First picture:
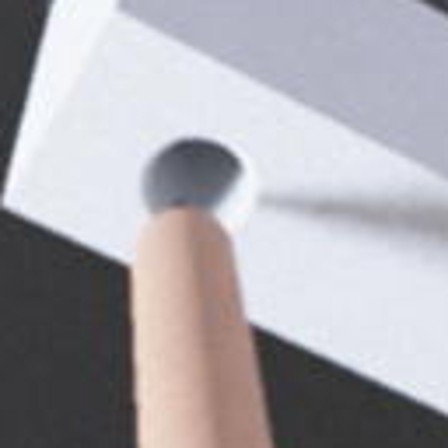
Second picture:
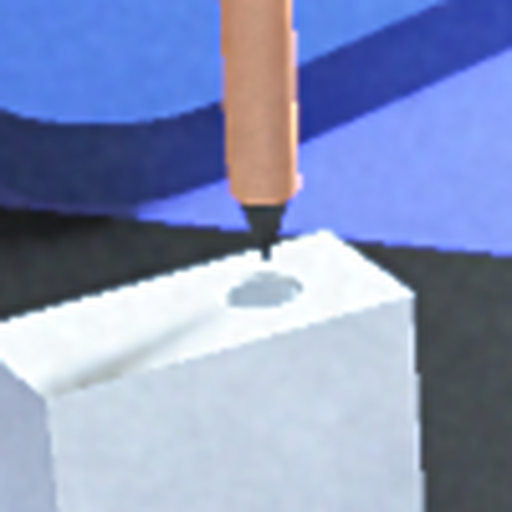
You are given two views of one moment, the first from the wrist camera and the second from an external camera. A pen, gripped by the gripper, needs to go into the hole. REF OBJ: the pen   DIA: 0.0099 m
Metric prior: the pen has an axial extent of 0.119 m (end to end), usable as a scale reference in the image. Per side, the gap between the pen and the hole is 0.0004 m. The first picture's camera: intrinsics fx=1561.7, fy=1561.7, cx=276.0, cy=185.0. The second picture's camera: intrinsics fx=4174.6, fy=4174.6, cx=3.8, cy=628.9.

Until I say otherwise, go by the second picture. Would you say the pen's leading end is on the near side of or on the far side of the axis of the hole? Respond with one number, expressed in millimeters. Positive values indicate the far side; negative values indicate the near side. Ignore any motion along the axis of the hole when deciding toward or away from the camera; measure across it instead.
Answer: 1.6
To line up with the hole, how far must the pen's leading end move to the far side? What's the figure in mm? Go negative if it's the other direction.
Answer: -1.6
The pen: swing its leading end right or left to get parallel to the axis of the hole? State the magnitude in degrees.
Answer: Right, 1.4°
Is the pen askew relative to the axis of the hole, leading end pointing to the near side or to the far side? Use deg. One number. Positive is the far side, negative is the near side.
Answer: 6.0
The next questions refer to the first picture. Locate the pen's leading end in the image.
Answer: (178, 202)
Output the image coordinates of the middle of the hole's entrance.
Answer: (198, 186)
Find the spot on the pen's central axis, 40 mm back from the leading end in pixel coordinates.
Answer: (201, 408)
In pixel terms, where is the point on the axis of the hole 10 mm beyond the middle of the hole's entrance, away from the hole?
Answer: (196, 234)
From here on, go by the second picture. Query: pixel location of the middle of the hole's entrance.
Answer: (260, 290)
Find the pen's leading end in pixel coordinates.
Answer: (266, 262)
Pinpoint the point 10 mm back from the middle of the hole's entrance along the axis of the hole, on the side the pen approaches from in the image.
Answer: (255, 225)
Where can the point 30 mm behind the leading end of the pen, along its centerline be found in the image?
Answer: (258, 73)
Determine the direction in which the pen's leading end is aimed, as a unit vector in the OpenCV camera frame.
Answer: [0.07, 0.81, 0.58]
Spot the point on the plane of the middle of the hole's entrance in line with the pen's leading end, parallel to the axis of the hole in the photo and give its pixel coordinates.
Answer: (267, 285)
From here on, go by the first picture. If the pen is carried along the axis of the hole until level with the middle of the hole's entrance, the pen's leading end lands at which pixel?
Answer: (179, 186)
